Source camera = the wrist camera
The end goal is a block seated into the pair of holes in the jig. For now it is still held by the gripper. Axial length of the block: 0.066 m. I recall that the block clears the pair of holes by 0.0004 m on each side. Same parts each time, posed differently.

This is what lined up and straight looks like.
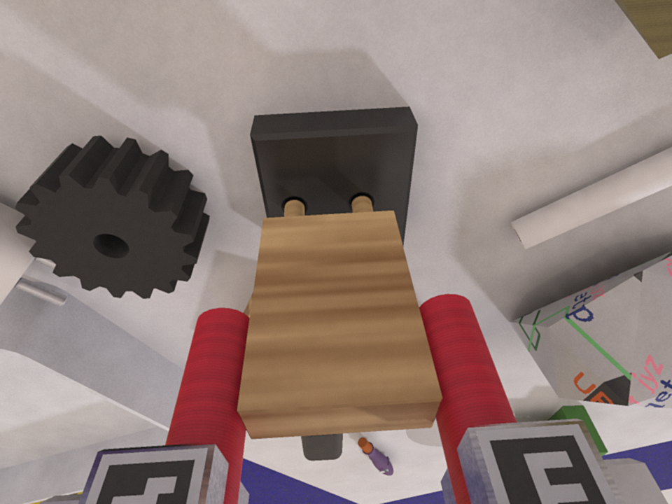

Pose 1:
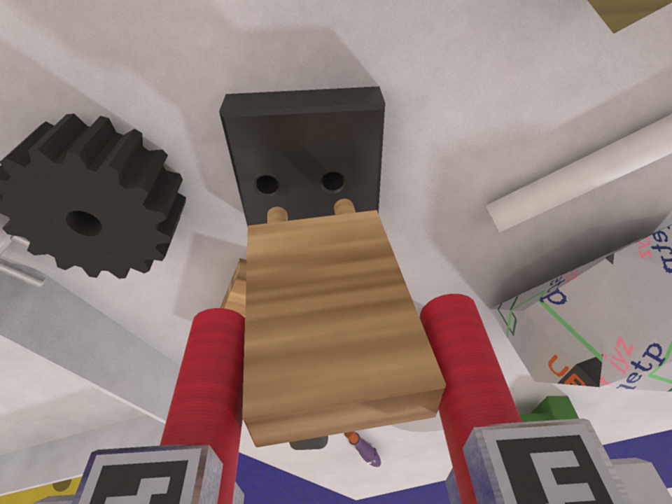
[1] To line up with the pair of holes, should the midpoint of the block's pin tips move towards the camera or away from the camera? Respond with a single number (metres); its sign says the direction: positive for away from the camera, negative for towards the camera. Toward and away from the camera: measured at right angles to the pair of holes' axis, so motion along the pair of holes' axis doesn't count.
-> -0.005
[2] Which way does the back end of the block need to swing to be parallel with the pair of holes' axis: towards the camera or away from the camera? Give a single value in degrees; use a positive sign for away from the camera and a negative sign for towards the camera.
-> 2
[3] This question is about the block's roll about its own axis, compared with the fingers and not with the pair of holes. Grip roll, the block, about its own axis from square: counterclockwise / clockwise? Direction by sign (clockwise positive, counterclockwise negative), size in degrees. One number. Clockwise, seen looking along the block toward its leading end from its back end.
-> 0
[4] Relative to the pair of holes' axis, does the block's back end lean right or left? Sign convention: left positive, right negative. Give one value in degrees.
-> -6
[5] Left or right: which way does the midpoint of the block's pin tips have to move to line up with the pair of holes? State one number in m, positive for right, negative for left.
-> -0.003
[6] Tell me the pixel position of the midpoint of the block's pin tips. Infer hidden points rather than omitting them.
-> (310, 209)
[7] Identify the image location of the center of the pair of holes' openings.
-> (300, 184)
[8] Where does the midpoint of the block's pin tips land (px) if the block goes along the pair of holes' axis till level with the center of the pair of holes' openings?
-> (310, 197)
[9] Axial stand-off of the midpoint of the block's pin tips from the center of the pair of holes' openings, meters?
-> 0.006 m

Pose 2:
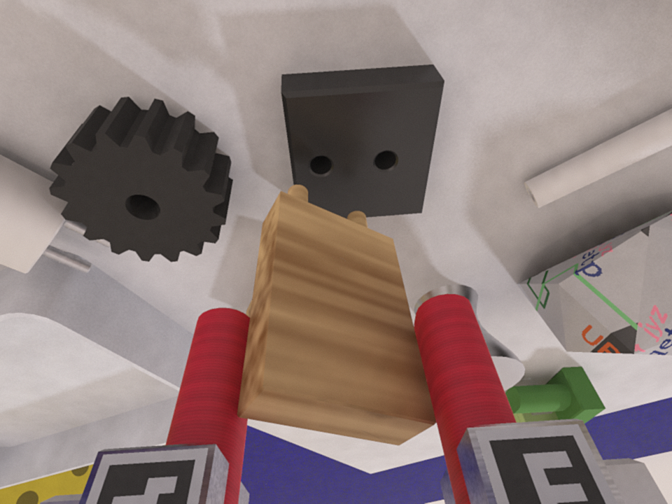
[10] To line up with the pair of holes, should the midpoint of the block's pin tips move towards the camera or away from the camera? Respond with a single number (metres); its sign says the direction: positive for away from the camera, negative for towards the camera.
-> -0.006
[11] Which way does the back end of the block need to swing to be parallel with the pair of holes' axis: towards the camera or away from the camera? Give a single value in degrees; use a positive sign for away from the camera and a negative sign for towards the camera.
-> 3
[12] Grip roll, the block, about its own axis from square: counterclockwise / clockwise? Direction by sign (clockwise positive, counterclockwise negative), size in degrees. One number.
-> 32
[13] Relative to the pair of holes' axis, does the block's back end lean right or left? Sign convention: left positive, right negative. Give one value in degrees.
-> 1
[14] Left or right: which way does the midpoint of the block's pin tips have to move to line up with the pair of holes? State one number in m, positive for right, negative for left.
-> 0.010
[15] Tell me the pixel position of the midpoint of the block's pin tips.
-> (328, 205)
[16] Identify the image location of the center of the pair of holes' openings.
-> (353, 163)
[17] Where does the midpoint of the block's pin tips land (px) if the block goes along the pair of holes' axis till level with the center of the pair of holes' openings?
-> (325, 183)
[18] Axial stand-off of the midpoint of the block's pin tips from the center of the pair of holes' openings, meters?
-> 0.011 m

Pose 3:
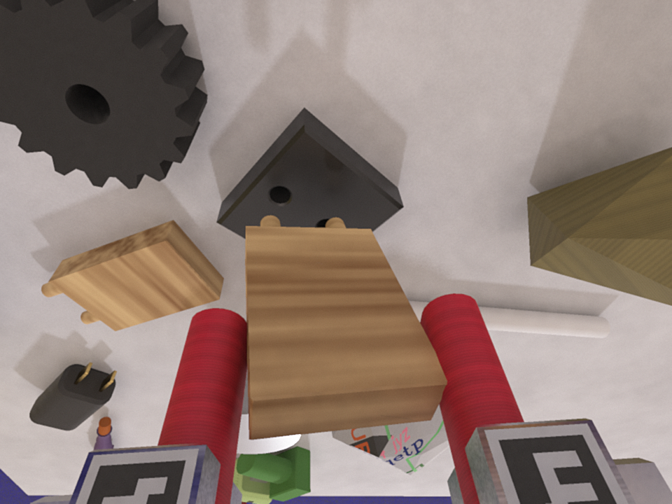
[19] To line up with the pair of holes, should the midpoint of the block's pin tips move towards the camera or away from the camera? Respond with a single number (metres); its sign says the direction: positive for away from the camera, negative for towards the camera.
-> 0.003
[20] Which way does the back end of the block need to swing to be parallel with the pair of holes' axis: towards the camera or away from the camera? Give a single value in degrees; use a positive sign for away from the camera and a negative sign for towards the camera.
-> 8
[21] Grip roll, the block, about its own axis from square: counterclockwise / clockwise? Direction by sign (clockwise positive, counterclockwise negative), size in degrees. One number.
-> 11
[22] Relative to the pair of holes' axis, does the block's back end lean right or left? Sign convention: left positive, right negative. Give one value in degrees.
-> -8
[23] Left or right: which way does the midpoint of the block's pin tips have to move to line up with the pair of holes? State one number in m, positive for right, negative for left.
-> 0.000
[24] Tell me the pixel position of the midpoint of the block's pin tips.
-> (302, 223)
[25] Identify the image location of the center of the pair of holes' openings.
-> (304, 212)
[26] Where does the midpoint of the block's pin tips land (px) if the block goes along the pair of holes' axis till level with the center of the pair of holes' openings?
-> (303, 204)
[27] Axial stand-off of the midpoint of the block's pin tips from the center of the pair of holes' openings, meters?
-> 0.010 m

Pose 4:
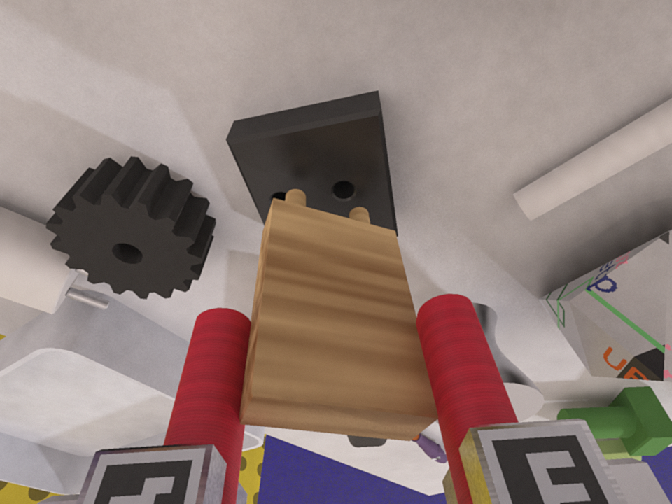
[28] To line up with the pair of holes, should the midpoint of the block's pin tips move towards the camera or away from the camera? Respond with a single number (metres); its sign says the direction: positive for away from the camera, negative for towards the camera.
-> 0.001
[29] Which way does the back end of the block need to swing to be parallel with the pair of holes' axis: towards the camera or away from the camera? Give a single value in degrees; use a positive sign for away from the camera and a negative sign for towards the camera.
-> 1
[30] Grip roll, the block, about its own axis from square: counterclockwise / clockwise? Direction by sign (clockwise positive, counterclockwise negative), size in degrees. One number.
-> 23
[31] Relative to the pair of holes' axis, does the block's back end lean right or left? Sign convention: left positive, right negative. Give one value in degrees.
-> -3
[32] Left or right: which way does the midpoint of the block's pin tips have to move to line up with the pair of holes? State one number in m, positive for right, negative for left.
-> -0.005
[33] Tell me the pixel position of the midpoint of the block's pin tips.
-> (328, 205)
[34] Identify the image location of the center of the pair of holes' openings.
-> (312, 196)
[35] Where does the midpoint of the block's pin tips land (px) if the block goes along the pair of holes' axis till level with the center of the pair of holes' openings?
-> (328, 193)
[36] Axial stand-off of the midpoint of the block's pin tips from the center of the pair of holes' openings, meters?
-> 0.006 m

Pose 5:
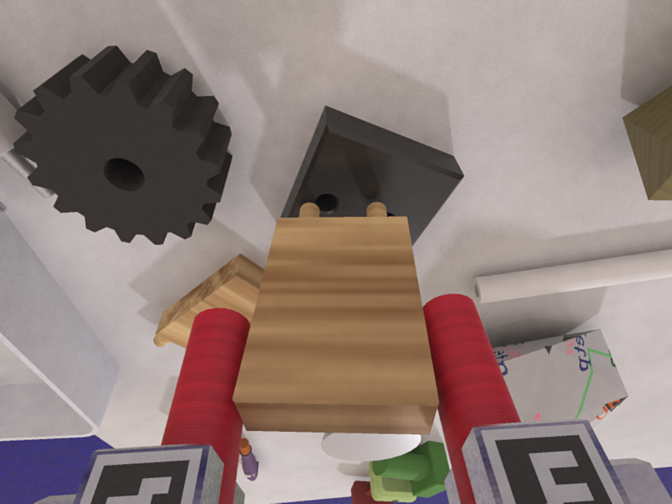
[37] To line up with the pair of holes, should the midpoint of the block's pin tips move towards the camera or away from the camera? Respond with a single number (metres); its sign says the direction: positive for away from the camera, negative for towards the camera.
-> 0.003
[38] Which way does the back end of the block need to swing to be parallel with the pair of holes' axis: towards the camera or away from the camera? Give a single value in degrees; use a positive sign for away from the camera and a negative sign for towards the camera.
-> 3
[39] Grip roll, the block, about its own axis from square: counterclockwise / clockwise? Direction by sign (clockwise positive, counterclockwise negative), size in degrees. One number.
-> 0
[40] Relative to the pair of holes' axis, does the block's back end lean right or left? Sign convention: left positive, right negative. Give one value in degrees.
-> 5
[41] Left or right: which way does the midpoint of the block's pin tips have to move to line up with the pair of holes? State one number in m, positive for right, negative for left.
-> 0.004
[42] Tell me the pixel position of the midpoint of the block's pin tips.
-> (343, 209)
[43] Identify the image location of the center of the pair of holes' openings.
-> (356, 213)
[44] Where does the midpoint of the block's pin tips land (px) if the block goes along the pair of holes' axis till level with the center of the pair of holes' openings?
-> (342, 206)
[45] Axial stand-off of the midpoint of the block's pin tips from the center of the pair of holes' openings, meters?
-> 0.002 m

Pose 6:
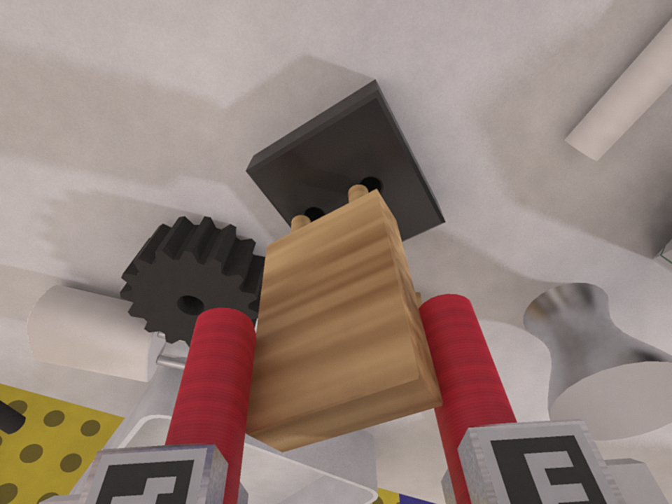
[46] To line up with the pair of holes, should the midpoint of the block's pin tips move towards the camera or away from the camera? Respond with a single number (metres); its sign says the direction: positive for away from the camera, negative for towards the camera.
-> 0.000
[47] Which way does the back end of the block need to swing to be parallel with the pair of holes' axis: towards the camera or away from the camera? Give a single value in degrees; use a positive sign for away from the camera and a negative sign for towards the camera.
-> -6
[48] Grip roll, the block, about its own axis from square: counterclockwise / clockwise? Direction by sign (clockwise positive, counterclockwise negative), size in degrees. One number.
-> -29
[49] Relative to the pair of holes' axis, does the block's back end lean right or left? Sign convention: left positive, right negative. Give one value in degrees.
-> -5
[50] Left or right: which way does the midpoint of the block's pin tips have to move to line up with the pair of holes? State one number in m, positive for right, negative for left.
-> 0.004
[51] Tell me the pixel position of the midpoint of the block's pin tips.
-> (328, 207)
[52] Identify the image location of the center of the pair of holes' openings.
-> (341, 203)
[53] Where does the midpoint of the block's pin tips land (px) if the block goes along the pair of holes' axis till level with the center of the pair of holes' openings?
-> (329, 203)
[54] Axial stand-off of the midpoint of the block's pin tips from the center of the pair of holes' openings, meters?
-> 0.002 m

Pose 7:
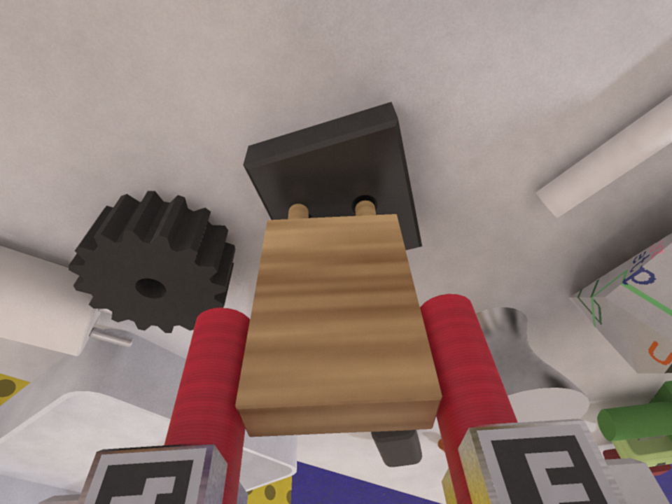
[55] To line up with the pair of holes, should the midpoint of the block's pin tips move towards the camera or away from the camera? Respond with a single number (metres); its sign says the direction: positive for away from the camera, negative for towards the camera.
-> 0.002
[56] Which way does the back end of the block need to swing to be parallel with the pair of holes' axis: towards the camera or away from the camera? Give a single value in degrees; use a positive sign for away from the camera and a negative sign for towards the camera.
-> 0
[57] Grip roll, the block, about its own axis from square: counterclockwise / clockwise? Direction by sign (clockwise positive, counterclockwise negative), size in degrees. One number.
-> 0
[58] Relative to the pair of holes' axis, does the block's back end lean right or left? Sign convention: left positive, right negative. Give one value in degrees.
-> 1
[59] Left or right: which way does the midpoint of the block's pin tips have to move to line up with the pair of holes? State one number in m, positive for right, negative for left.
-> 0.000
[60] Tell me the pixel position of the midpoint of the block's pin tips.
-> (331, 209)
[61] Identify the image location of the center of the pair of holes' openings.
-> (332, 214)
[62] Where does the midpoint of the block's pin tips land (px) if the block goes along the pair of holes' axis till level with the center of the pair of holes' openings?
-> (331, 208)
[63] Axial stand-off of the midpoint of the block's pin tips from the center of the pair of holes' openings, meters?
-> 0.001 m
